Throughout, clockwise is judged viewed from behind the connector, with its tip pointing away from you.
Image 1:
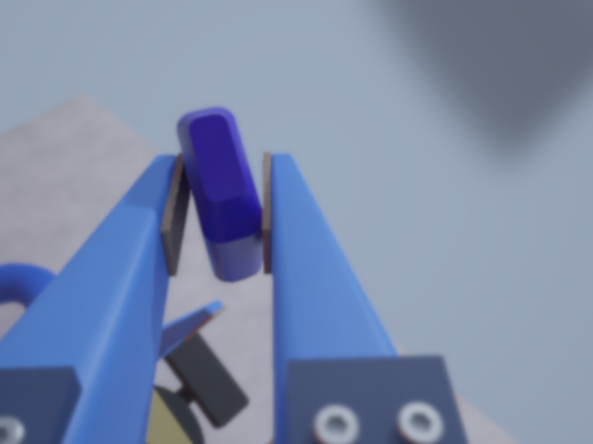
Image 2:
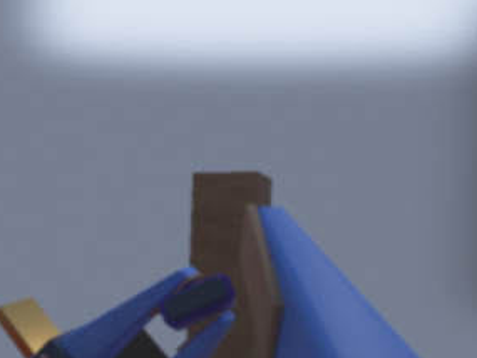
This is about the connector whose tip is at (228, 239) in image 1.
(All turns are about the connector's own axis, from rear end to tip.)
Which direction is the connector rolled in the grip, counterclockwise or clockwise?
Counterclockwise
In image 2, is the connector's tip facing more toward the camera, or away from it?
Toward
